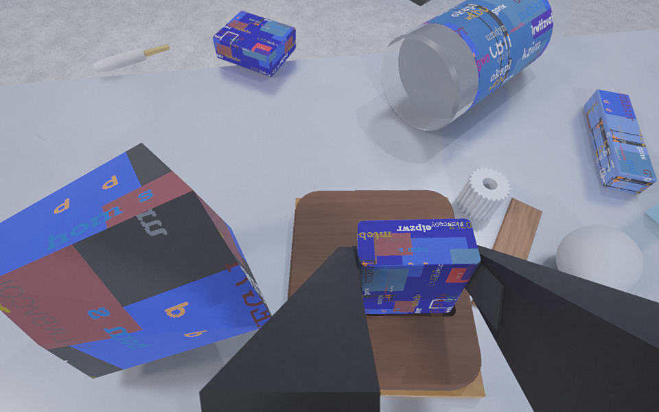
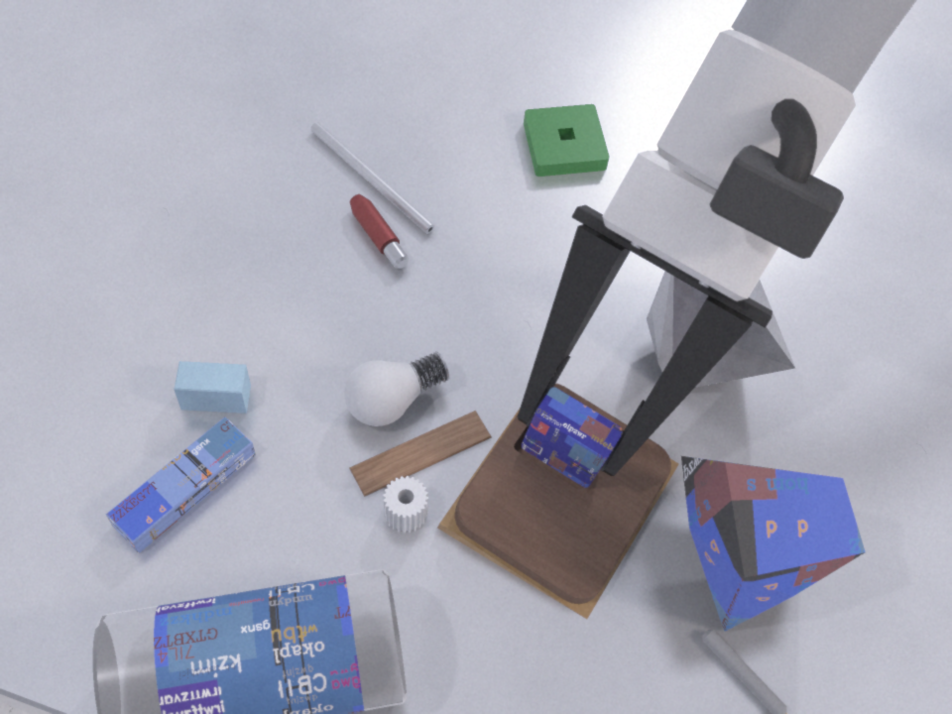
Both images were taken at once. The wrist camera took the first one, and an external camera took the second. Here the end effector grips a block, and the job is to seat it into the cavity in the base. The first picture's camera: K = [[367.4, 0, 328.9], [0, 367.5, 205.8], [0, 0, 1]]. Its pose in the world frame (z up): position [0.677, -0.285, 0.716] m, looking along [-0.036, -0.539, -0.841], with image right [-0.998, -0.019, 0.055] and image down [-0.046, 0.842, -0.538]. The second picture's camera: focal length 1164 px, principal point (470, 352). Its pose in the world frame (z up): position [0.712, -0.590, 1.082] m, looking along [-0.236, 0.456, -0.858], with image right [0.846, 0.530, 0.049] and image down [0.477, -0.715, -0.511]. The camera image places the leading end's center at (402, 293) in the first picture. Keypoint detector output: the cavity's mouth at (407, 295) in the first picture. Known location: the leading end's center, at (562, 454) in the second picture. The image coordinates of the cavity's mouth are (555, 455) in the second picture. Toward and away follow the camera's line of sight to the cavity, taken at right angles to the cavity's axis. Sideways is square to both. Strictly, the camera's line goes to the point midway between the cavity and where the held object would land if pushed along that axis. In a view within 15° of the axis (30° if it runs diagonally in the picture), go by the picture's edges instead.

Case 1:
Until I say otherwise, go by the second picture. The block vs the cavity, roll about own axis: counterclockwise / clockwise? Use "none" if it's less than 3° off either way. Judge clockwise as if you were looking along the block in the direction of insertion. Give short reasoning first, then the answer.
Across its leading end, its midline runs from (528, 433) to (595, 475)
Matched to the cavity, that would run from (528, 432) to (595, 475)
So it's rolled about 1° counterclockwise
=> none
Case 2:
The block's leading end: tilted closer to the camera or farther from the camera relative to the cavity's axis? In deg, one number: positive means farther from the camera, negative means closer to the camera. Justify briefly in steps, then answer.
If it were straight, the block would be seen about 26° from end-on
It's seen about 22° from end-on
Its rear end leans 26 - 22 = 4° closer to the camera, so its leading end points farther from the camera
=> 4
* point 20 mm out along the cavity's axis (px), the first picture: (414, 277)
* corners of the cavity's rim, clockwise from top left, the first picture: (361, 274), (449, 275), (456, 316), (362, 315)
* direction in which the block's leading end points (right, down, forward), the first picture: [0.05, 0.59, 0.81]
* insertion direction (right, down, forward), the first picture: [0.04, 0.54, 0.84]
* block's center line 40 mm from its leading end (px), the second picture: (577, 425)
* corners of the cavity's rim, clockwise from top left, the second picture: (530, 420), (598, 462), (580, 491), (511, 447)
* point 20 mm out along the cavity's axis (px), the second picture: (563, 439)
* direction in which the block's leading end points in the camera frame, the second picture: [-0.11, 0.42, 0.90]
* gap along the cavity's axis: 3.9 mm
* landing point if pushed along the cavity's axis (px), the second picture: (560, 457)
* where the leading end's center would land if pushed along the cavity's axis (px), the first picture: (401, 296)
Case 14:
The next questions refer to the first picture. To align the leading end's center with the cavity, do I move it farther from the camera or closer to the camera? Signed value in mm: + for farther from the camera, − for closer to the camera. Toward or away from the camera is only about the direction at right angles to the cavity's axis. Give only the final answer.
1.8
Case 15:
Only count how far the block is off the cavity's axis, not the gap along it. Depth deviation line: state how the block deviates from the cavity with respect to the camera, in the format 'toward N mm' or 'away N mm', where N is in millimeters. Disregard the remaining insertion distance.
toward 1.8 mm
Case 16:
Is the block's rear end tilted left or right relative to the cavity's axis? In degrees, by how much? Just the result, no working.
left, 2°
